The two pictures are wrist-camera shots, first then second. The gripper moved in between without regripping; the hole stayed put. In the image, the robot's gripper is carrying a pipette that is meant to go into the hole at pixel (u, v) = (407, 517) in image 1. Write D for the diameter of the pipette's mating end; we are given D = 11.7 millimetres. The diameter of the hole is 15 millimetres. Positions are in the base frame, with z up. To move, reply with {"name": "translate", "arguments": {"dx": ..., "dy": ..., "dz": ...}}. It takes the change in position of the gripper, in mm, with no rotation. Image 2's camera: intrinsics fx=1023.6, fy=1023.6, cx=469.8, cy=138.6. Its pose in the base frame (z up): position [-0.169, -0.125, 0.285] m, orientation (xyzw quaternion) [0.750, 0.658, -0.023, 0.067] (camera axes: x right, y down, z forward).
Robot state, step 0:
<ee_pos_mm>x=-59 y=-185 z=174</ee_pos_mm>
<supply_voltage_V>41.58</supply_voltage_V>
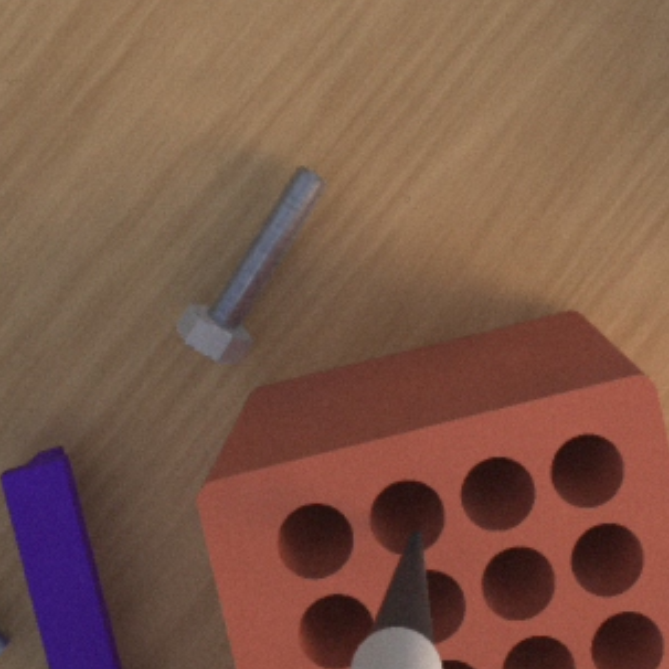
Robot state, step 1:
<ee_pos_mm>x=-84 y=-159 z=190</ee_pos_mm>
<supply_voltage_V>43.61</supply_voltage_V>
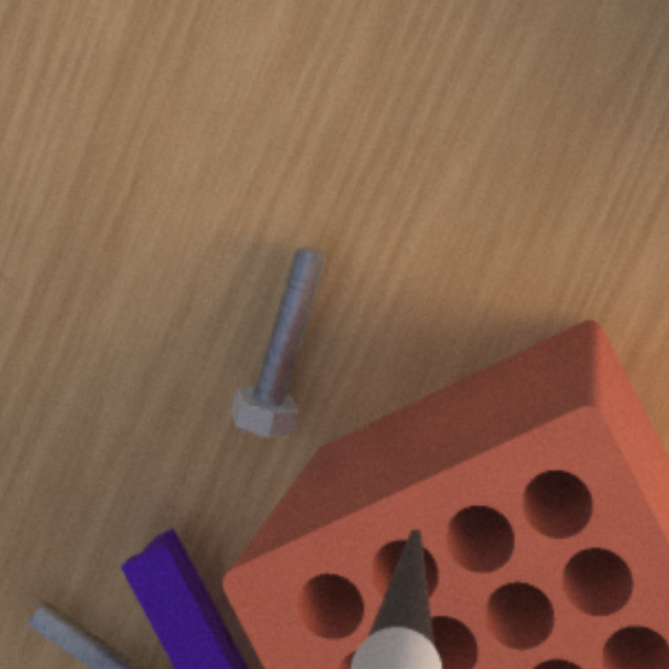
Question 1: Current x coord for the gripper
-84
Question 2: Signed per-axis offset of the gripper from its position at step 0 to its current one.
x=-25 y=26 z=16
